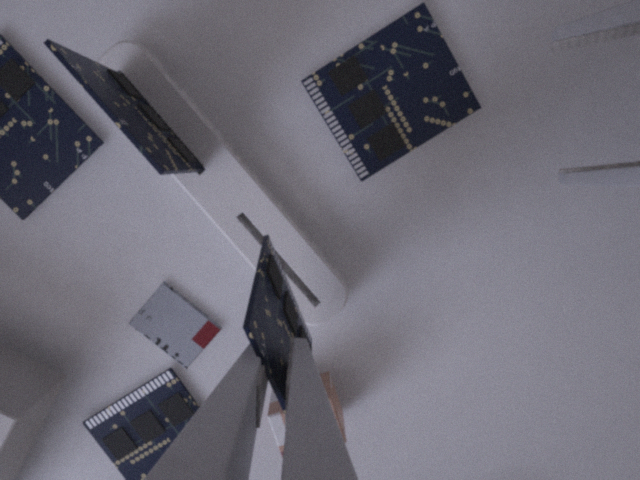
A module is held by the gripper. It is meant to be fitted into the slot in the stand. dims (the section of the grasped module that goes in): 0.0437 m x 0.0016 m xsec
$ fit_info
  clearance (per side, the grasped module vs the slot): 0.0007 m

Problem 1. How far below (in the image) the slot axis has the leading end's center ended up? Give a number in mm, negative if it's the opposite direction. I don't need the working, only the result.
7.3
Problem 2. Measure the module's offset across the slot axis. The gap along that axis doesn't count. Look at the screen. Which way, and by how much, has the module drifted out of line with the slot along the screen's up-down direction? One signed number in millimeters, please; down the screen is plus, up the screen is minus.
+7.3 mm
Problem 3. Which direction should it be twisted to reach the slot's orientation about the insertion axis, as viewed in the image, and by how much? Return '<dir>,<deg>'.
counterclockwise,21
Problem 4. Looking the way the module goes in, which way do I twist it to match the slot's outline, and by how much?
Counterclockwise, 21°
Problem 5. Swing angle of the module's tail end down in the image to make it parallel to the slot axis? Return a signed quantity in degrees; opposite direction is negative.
-15
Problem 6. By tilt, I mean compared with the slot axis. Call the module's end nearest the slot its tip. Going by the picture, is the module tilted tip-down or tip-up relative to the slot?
tip-up
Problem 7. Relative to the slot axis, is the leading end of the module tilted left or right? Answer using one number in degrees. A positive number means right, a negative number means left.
0
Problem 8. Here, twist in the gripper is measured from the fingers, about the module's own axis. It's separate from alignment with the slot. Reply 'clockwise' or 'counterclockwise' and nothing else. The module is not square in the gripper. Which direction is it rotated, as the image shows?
counterclockwise
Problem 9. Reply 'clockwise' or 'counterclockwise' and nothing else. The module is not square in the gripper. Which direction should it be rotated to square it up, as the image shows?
clockwise
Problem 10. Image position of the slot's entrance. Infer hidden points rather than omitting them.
(279, 260)
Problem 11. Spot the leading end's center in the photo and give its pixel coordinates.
(289, 289)
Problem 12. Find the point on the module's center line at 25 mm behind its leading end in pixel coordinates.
(285, 331)
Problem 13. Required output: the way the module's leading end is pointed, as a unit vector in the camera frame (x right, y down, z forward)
[-0.01, -0.41, 0.91]
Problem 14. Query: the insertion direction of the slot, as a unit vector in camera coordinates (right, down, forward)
[-0.02, -0.16, 0.99]
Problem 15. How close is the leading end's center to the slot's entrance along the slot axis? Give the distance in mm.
Hard to tell when looking along the axis: about 6 to 25 mm. A look from the side would settle it.
